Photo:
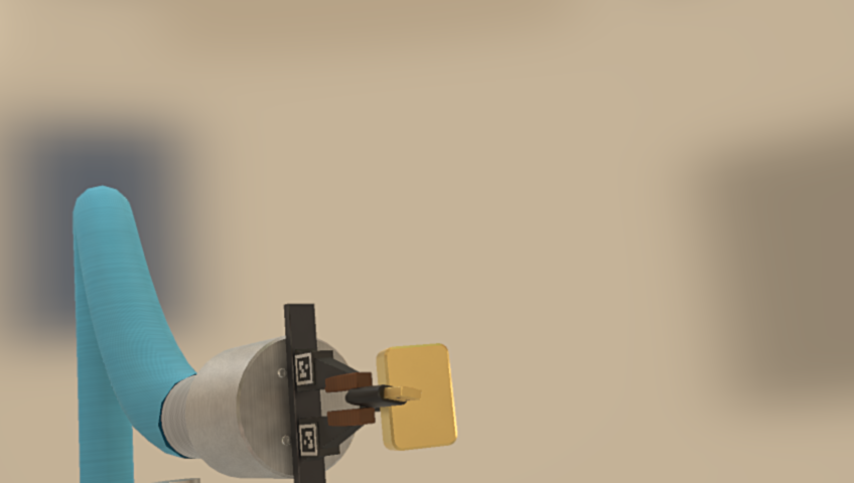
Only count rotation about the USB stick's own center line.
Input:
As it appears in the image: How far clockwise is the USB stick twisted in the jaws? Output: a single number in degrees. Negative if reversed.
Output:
11

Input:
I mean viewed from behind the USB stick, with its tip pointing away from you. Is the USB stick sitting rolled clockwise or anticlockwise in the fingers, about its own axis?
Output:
Anticlockwise
